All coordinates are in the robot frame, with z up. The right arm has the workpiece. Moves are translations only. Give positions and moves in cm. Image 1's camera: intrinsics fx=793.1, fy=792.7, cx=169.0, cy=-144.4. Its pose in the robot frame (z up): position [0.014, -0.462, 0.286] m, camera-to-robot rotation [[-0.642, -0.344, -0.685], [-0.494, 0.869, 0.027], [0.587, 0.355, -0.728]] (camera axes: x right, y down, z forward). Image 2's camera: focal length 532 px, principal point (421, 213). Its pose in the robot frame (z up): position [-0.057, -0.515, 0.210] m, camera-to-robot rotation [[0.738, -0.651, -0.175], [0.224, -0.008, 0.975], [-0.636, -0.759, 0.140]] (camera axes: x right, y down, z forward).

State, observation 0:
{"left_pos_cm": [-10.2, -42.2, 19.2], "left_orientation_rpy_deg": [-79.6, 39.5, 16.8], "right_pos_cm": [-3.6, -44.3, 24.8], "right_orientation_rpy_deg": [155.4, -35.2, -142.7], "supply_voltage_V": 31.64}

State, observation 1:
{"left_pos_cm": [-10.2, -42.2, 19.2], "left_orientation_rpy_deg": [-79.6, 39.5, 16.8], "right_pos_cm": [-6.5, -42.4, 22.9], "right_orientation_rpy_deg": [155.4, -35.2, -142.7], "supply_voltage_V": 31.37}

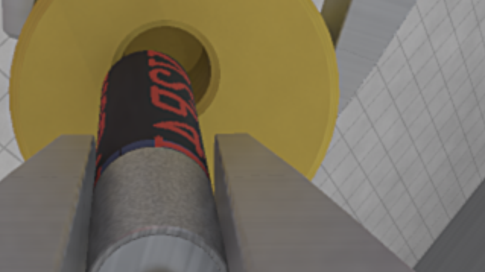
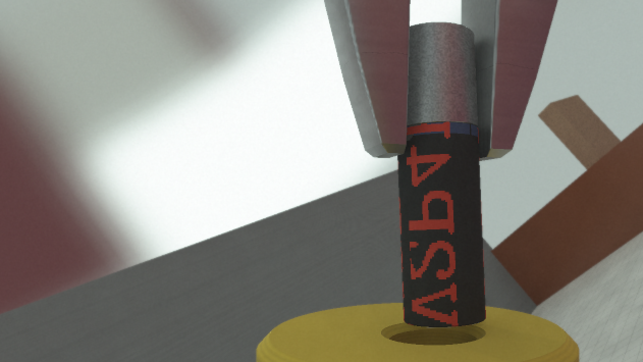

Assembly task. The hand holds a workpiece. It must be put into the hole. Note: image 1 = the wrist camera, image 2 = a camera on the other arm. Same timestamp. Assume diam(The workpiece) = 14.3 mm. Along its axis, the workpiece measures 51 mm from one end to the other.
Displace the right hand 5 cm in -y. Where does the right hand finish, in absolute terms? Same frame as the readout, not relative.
[-6.5, -47.4, 22.9]
